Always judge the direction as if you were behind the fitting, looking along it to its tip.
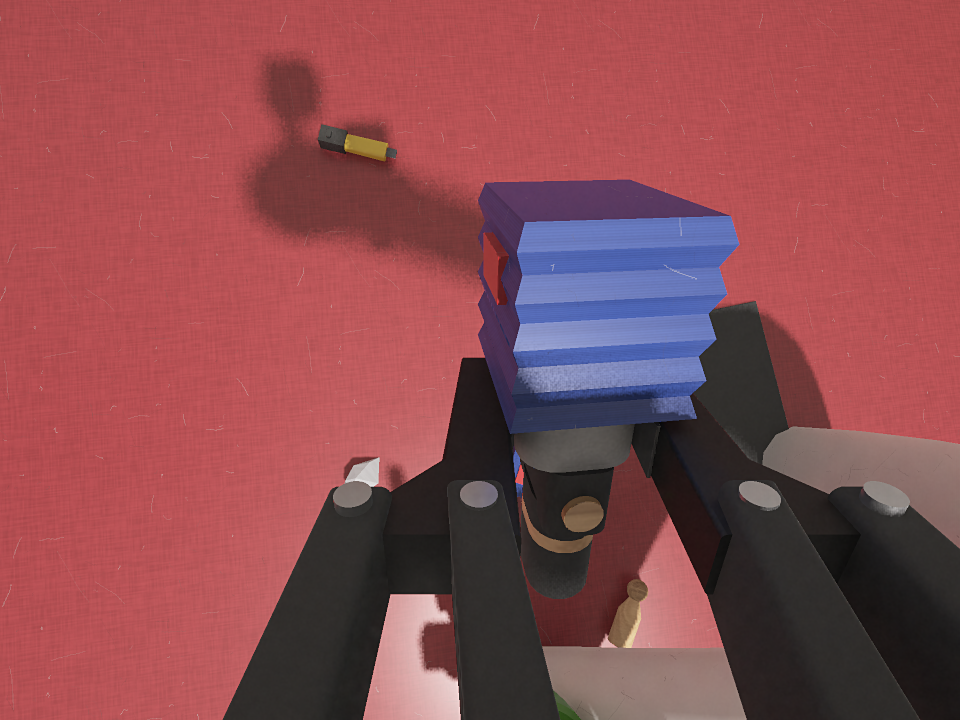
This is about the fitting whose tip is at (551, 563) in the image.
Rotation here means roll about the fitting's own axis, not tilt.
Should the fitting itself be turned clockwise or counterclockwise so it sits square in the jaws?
clockwise
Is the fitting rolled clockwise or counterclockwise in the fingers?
counterclockwise
